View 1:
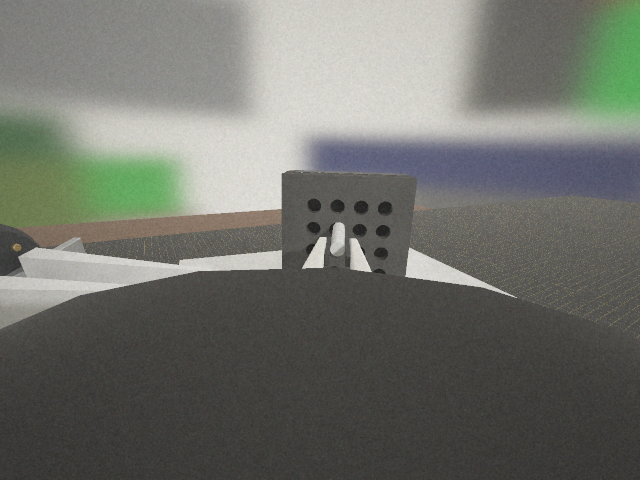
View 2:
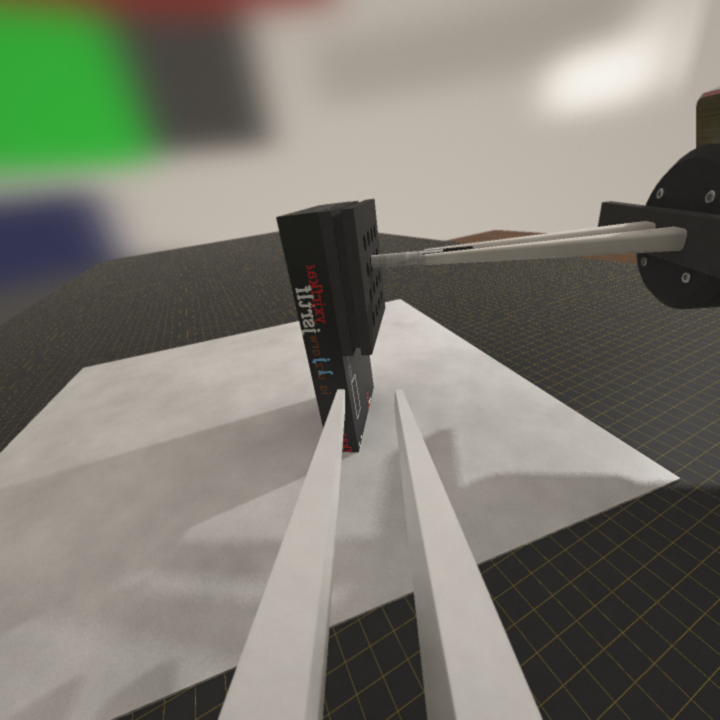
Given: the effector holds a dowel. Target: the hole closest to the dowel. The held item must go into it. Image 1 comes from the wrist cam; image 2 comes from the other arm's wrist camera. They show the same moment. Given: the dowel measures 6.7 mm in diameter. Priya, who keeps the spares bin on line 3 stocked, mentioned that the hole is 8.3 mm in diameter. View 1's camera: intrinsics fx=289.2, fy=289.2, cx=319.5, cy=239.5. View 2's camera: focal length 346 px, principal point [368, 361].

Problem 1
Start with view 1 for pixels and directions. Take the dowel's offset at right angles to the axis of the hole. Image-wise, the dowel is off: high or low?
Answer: High

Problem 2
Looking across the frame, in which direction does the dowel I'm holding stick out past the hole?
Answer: To the right.

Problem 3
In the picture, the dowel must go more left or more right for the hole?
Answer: More left

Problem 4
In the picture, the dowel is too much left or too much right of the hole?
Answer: Too much right
